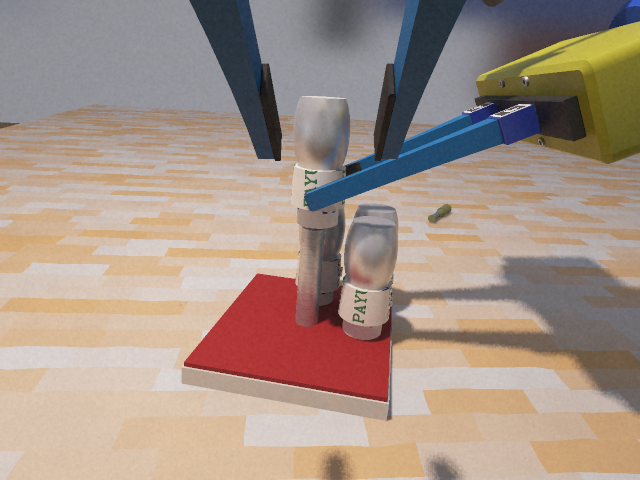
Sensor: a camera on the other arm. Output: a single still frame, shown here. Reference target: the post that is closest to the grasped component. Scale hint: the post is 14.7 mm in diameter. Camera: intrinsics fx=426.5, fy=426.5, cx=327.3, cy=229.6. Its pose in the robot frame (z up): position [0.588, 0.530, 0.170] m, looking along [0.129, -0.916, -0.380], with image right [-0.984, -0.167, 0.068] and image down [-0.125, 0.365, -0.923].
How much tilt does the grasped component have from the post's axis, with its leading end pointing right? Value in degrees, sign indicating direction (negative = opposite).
+1
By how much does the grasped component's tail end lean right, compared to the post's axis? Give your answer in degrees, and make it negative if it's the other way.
-1
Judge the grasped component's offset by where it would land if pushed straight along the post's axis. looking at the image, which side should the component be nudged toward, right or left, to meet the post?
left
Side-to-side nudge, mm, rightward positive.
-2 mm
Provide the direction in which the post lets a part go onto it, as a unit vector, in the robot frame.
[0.00, 0.08, -1.00]
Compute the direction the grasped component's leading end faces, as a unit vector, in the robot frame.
[-0.02, 0.05, -1.00]
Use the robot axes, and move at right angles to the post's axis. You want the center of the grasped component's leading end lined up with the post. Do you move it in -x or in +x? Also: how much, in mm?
+x, 2 mm
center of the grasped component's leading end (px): [317, 222]
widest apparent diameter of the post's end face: 24 px
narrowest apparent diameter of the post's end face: 7 px
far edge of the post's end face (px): [313, 223]
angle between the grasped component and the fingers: 64°
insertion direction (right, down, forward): [-0.08, 0.95, 0.30]
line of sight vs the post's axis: 73°
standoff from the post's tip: 3 mm
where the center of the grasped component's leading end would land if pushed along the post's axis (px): [316, 226]
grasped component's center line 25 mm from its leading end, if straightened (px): [320, 181]
